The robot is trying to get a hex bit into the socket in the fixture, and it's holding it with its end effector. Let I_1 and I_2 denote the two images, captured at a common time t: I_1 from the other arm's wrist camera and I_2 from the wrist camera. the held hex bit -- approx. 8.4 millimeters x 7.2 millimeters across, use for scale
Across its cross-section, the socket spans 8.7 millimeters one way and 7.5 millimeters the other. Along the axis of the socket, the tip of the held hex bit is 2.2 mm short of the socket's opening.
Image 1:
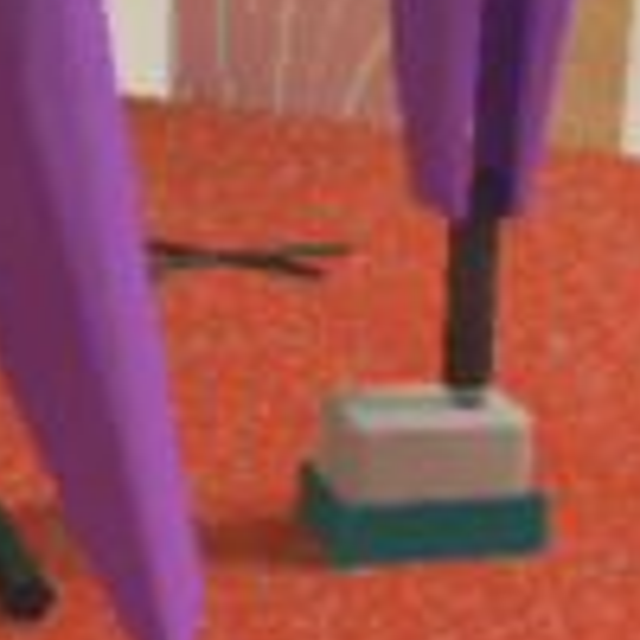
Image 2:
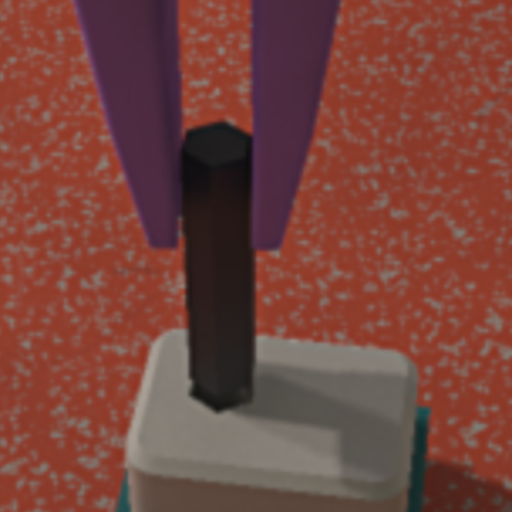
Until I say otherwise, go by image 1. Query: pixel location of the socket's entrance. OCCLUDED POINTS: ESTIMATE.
(464, 401)

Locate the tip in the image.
(465, 389)

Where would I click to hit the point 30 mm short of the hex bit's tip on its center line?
(474, 206)

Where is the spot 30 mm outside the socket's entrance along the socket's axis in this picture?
(473, 219)

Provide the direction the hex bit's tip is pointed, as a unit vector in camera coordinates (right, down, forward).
[-0.07, 0.93, 0.36]

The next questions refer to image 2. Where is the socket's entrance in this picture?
(223, 384)

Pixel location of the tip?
(223, 371)

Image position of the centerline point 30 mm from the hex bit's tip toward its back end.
(218, 181)

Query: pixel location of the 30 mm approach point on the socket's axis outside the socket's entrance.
(218, 197)

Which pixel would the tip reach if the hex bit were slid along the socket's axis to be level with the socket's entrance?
(223, 384)

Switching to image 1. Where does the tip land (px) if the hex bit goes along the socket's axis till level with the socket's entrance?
(464, 402)

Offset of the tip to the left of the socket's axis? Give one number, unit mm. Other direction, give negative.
0.0

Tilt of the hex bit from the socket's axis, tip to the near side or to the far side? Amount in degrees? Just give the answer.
0 degrees
